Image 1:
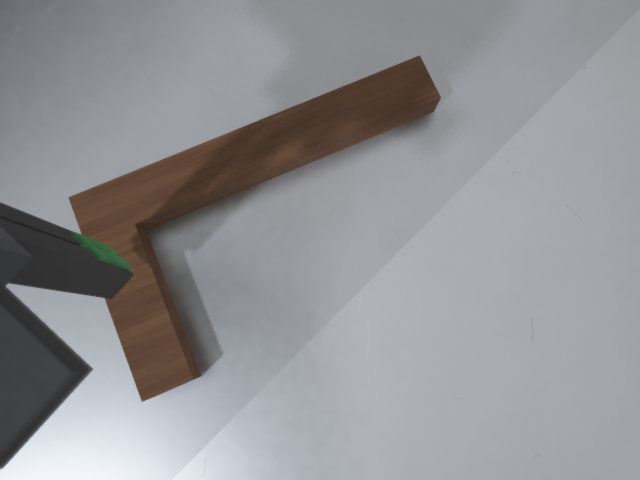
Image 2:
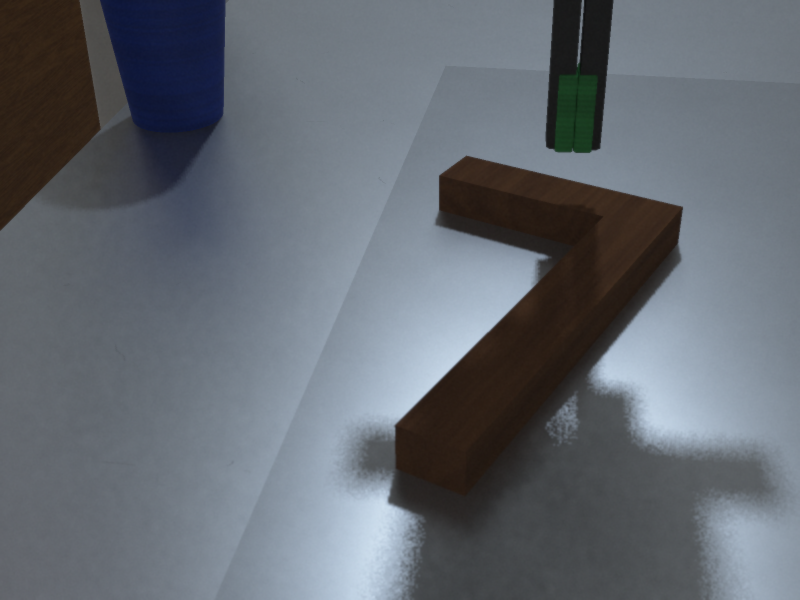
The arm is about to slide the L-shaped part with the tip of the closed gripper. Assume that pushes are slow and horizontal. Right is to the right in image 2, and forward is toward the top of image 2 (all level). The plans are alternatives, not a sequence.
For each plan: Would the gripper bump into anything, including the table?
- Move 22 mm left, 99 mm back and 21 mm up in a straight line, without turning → No.
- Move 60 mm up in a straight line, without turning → No.
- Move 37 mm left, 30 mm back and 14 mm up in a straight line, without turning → No.
